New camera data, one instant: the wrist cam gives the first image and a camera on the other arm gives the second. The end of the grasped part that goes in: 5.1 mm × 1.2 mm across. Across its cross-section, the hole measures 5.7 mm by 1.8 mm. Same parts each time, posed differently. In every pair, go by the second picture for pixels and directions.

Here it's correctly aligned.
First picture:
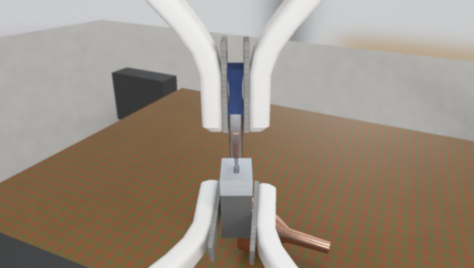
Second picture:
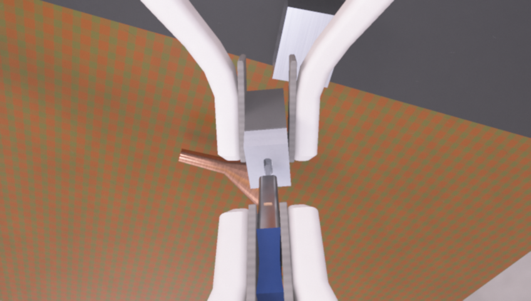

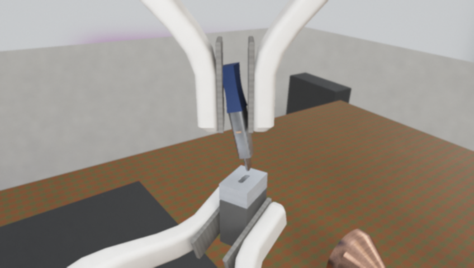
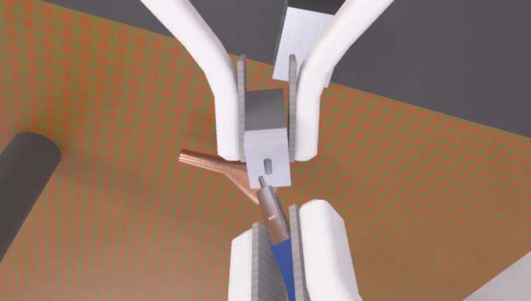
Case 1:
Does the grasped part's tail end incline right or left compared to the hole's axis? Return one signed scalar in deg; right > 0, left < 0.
14
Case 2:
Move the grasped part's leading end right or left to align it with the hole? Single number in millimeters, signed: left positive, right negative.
-1
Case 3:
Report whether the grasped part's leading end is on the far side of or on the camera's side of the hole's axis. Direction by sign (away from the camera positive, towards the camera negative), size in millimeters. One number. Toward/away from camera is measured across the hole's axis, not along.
1
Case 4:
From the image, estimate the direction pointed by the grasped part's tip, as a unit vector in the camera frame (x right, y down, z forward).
[-0.25, -0.64, 0.73]
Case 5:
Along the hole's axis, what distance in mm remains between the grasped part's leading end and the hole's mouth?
4 mm

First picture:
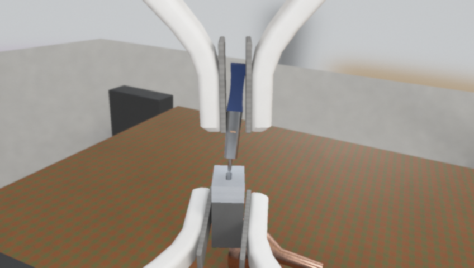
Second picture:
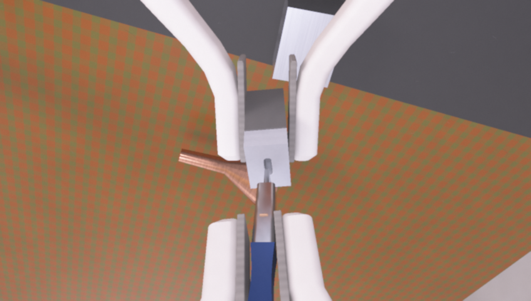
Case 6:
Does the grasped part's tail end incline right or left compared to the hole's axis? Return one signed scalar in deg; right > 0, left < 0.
-3
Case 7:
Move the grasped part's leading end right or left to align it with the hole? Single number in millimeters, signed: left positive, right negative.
0
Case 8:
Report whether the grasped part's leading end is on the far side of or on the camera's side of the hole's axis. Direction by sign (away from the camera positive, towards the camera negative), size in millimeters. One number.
0
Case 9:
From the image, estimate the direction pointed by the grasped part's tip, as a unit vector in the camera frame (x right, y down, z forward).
[0.04, -0.74, 0.67]
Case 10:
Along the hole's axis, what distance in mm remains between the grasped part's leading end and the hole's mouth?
2 mm
